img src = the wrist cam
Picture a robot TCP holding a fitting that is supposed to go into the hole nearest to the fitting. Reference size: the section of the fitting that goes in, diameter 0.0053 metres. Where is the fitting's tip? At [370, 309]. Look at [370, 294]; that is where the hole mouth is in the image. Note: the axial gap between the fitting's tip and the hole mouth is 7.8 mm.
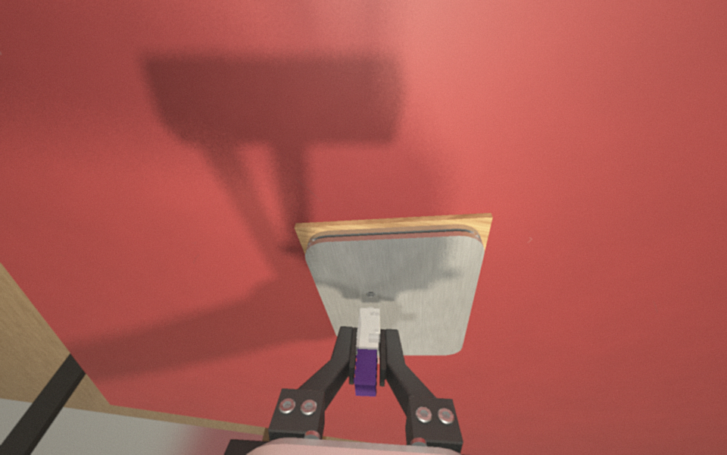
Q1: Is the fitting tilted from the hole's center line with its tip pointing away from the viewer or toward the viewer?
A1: Away
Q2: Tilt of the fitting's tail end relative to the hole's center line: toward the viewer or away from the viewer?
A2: Toward
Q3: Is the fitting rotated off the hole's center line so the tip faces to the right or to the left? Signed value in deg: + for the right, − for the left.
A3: 1
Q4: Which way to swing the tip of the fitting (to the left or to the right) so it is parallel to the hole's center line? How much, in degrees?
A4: 1 deg left
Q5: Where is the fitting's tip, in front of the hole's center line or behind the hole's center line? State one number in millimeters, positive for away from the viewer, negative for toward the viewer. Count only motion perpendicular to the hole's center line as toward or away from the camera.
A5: 4
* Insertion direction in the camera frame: [0.05, -0.70, 0.72]
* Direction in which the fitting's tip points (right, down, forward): [0.07, -0.53, 0.84]
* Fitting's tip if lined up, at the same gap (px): [370, 306]
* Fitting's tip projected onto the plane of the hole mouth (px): [371, 298]
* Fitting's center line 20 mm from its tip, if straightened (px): [369, 343]
